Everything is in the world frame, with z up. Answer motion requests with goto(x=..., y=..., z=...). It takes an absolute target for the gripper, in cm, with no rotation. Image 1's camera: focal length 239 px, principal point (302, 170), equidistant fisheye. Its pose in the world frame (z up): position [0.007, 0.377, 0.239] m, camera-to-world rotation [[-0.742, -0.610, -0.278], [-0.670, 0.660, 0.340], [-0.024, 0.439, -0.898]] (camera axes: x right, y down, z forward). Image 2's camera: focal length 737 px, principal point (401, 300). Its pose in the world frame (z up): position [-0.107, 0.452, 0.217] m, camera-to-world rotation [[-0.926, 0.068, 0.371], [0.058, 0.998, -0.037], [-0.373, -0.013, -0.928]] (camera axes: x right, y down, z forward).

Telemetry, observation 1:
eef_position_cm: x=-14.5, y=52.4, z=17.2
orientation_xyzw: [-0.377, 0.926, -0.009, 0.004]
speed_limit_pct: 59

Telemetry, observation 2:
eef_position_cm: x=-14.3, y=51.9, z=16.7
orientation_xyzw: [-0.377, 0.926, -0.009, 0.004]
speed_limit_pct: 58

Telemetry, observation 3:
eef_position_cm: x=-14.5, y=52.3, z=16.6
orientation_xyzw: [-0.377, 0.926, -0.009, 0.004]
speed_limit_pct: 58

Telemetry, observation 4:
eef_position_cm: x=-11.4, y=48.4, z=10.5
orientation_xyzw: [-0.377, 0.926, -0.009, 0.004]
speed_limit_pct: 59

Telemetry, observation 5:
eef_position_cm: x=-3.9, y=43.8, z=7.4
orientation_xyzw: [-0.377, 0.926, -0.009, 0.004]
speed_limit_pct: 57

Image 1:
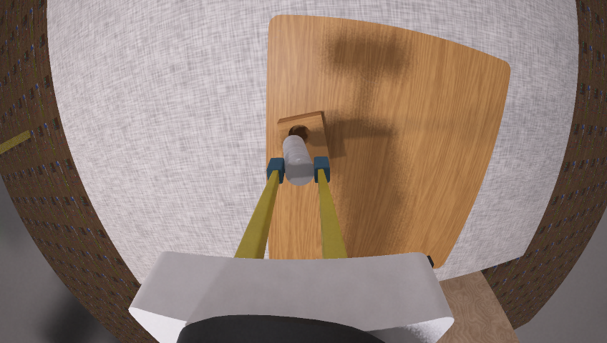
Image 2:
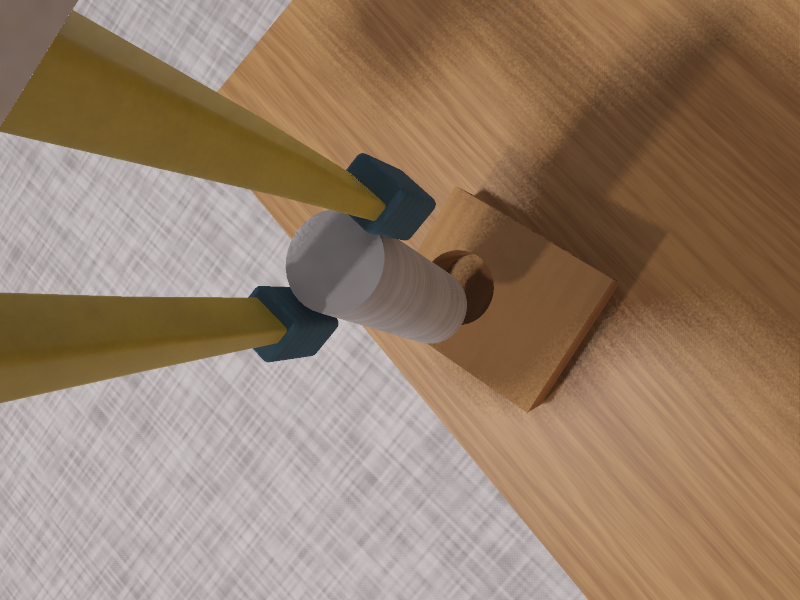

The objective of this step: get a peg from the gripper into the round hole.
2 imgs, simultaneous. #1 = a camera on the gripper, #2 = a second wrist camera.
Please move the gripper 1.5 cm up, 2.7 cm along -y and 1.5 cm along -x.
goto(x=-5.4, y=41.1, z=8.9)
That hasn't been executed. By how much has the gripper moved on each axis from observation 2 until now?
x=10.4, y=-8.1, z=-9.3
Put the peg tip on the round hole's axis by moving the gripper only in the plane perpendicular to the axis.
goto(x=-4.0, y=43.2, z=7.4)
